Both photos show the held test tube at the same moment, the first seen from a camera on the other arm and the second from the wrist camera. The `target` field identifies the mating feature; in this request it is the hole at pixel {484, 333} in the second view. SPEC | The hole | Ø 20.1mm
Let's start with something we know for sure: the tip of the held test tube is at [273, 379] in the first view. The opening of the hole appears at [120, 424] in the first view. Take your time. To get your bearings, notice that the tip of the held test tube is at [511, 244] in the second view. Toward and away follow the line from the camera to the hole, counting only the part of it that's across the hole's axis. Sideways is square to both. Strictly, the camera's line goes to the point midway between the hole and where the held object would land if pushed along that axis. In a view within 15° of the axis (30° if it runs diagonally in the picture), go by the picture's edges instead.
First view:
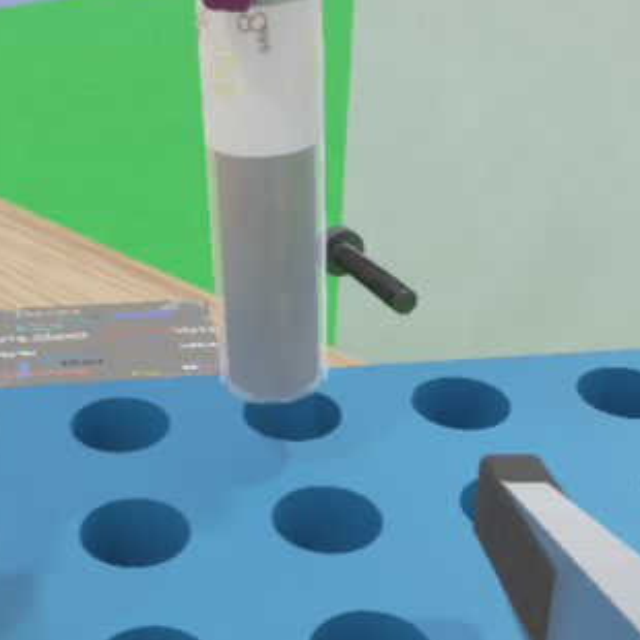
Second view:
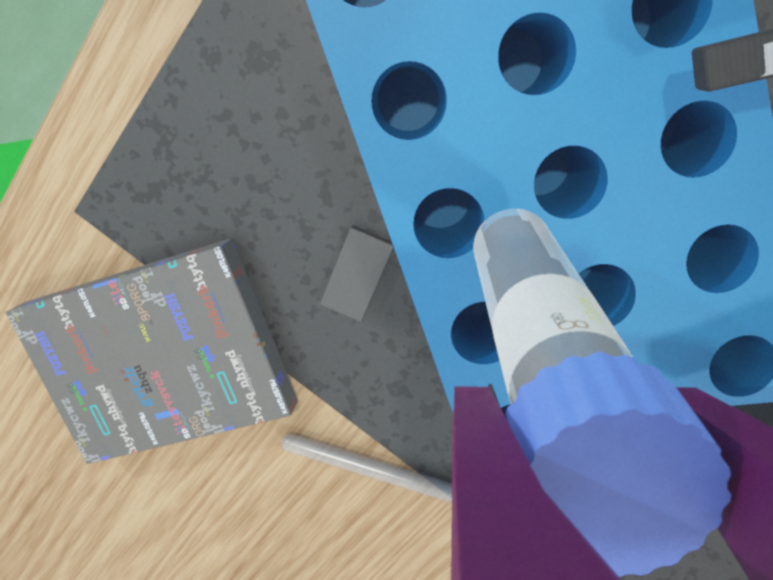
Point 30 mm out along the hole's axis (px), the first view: [116, 290]
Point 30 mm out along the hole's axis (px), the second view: [499, 377]
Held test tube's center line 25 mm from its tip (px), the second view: [527, 280]
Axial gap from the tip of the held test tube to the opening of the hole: 17 mm
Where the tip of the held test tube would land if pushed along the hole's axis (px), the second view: [501, 230]
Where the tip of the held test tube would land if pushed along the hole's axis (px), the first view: [270, 453]
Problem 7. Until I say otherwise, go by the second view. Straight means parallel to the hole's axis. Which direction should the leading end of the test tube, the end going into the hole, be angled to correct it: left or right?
left
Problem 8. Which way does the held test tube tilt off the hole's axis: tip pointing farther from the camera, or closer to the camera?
Closer
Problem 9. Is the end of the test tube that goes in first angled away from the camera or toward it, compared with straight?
toward
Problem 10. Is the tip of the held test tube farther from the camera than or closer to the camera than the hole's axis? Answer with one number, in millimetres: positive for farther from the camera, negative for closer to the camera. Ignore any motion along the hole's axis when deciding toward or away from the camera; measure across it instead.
-26
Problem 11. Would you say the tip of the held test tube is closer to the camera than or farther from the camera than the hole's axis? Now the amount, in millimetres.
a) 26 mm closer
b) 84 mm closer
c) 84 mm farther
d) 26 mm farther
a
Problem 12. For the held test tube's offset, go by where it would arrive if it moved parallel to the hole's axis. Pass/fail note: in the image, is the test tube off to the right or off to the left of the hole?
Off to the right
